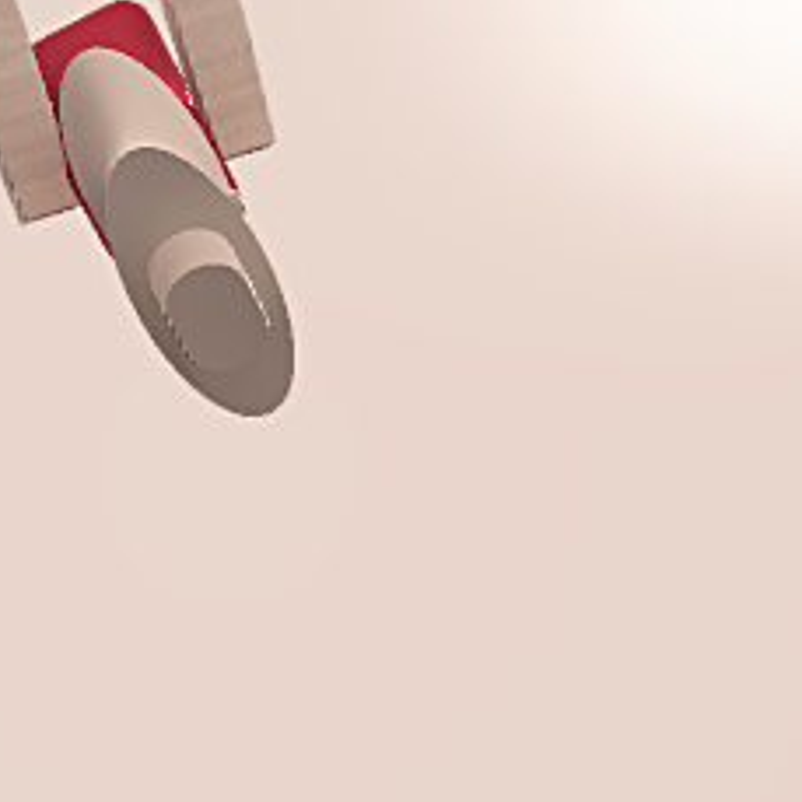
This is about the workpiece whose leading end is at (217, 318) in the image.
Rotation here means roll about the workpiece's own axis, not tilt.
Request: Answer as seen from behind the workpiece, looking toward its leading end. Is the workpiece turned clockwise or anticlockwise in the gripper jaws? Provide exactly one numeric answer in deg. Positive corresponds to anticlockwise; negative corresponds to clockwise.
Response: -12.9

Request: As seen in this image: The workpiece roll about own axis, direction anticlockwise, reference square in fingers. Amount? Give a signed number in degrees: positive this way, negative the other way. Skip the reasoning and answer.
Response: 12.9

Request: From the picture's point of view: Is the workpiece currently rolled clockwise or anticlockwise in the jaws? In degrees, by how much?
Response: 12.9 degrees anticlockwise

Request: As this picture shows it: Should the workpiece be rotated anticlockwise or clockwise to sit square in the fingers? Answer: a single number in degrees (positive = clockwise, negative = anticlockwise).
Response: 12.9
